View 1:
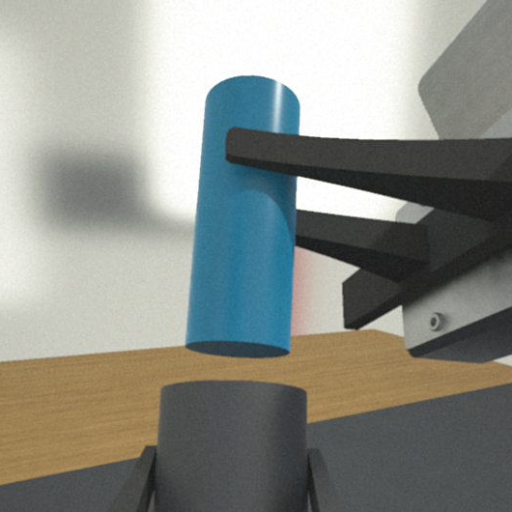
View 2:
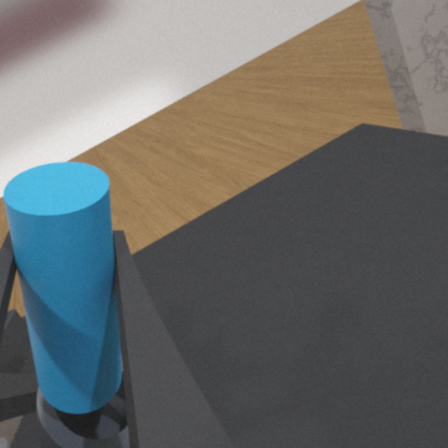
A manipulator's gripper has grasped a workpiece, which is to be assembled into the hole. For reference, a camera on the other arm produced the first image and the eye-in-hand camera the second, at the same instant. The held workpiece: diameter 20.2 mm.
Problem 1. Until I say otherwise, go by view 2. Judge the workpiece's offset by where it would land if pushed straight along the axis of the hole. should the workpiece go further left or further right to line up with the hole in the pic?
further right
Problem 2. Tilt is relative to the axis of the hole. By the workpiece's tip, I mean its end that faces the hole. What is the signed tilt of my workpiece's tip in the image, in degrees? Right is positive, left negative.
5°
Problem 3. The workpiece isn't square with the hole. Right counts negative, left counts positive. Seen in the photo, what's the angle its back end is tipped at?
5°
